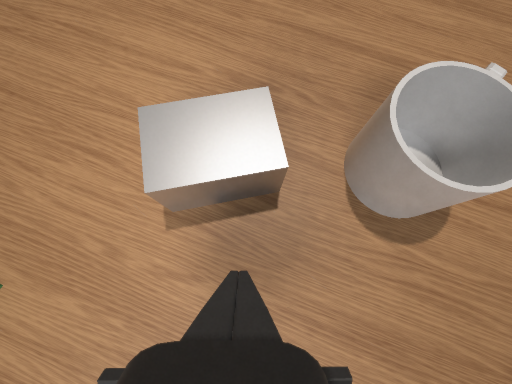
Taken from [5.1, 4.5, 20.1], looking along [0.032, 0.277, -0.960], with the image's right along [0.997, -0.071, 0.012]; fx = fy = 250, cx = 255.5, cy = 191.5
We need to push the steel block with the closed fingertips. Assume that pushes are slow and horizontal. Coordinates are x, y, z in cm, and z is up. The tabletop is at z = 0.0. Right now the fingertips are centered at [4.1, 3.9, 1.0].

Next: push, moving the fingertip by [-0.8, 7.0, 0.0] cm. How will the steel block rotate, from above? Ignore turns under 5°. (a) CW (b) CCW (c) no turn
c

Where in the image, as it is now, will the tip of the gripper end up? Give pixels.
[224, 183]

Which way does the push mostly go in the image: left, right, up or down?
up

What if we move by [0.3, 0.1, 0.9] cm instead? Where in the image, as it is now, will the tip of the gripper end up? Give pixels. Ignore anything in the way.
[242, 273]

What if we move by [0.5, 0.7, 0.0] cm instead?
[245, 263]
